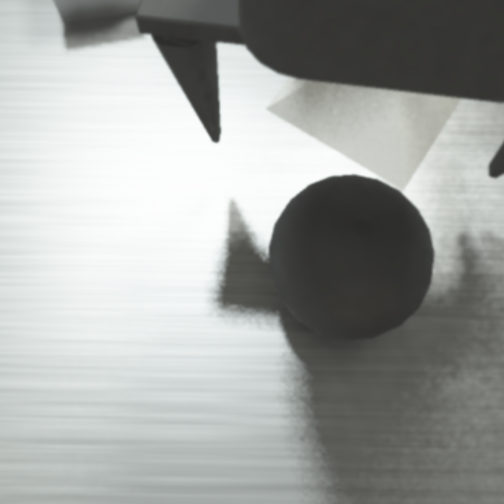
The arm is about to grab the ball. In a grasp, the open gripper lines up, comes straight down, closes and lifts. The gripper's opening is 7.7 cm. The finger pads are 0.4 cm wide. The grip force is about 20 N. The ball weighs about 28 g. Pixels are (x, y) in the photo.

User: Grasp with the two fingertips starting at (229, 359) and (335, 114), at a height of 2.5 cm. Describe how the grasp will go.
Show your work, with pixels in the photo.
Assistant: Way in: clear.
The fingers overlap it by 1.2 cm from their tips.
They meet a corner or a slope.
That's too steep for friction to hold.
Answer: It slips out as the fingers close.
